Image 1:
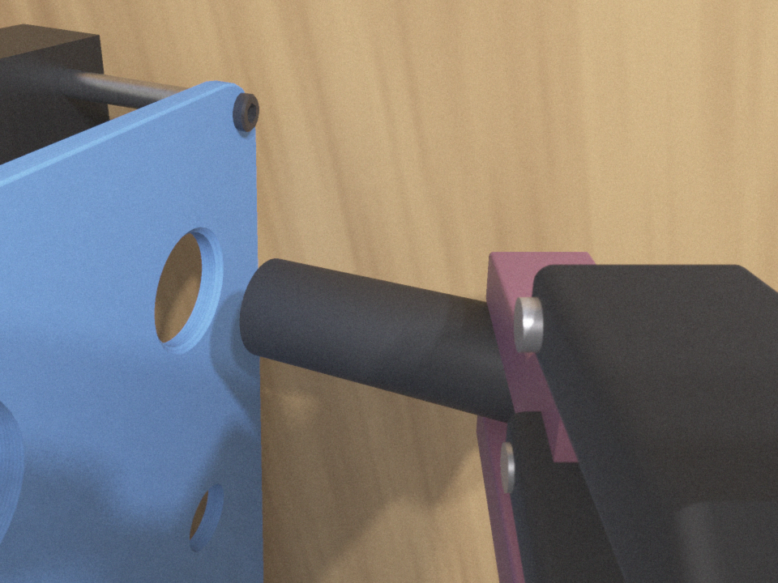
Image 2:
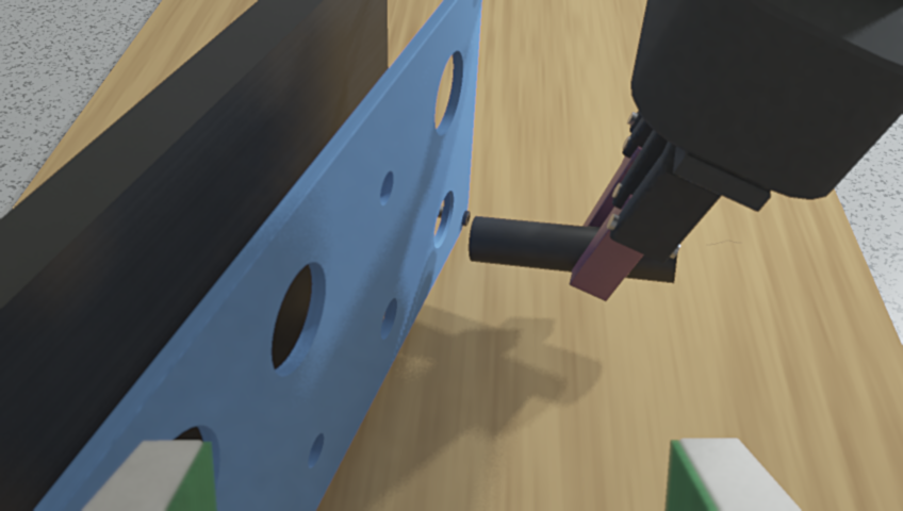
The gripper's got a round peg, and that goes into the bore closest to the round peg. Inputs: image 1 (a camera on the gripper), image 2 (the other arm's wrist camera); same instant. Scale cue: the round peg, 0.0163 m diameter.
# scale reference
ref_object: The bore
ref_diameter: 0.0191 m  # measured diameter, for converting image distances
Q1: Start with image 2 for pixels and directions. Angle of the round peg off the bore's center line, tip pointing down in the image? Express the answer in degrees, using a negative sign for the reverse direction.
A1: 8
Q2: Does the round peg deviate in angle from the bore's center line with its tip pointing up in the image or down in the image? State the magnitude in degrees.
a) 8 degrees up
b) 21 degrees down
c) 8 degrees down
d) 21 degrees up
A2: c
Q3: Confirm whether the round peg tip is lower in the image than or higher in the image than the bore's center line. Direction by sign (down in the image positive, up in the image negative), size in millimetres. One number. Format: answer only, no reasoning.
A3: 4.0
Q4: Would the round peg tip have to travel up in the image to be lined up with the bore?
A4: Yes
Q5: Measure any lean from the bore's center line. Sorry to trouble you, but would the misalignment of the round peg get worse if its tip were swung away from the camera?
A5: Yes
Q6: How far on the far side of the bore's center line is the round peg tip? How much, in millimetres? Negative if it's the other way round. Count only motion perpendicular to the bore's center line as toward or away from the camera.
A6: 0.9
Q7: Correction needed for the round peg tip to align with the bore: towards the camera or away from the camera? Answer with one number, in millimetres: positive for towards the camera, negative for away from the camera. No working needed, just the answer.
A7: 0.9
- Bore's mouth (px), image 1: (191, 291)
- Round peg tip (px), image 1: (268, 307)
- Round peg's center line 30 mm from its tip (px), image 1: (439, 347)
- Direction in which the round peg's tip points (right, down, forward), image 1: [-0.91, -0.19, 0.37]
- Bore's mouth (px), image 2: (444, 219)
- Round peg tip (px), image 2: (473, 238)
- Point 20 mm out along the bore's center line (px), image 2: (498, 233)
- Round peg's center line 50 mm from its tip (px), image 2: (617, 253)
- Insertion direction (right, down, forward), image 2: [-0.94, -0.25, 0.22]
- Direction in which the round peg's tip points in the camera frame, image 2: [-0.96, -0.10, 0.25]
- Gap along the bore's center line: 11.9 mm
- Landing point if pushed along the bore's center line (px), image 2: (442, 230)
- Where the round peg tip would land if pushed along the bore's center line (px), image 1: (203, 292)
